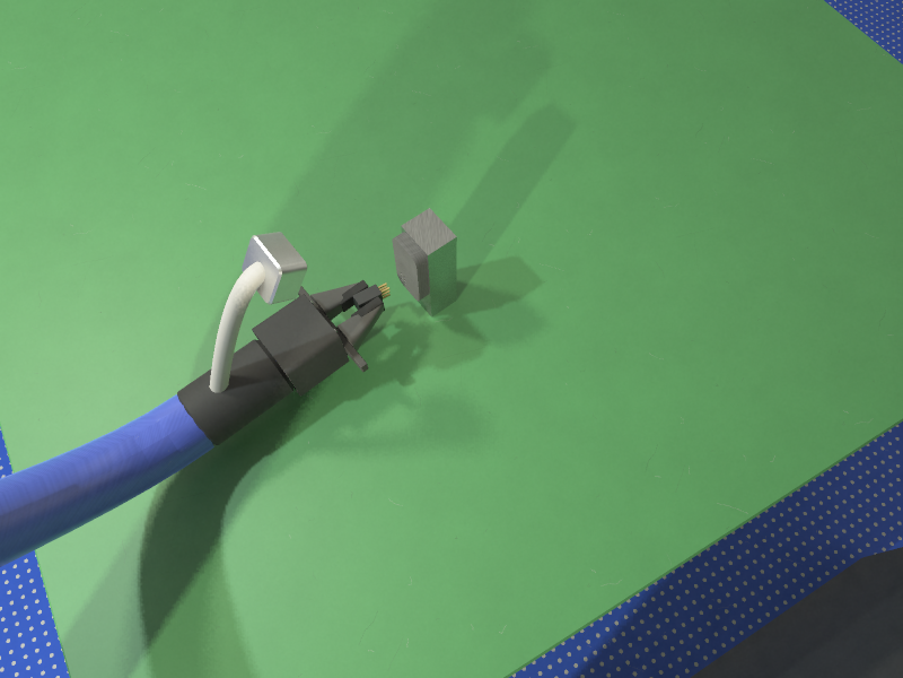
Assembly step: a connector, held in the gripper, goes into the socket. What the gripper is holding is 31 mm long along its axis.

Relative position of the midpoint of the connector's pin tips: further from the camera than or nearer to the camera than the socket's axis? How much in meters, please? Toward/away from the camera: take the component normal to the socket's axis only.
Hard to tell from this view: somewhere between 0.003 m nearer and 0.013 m further. I'd look again from closer, or from another side.

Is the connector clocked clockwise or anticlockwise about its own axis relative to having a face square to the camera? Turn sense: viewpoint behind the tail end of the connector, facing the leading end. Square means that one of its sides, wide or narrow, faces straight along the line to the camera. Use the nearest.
Anticlockwise

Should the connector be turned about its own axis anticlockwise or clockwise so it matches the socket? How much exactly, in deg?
Hard to tell from this view: probably between 23° clockwise and 16° anticlockwise. A closer look or another angle would help.

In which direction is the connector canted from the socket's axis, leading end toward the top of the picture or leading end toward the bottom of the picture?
Down

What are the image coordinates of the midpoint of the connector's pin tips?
[388, 289]

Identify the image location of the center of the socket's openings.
[403, 278]

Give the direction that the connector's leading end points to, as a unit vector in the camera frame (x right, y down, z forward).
[0.84, -0.46, 0.28]

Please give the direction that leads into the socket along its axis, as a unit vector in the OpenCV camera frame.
[0.79, -0.55, 0.26]

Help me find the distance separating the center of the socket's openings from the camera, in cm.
58.1 cm

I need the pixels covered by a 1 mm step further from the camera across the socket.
0.3

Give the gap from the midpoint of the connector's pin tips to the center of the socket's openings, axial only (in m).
0.016

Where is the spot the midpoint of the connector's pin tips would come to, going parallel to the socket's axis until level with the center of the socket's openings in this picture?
[403, 279]
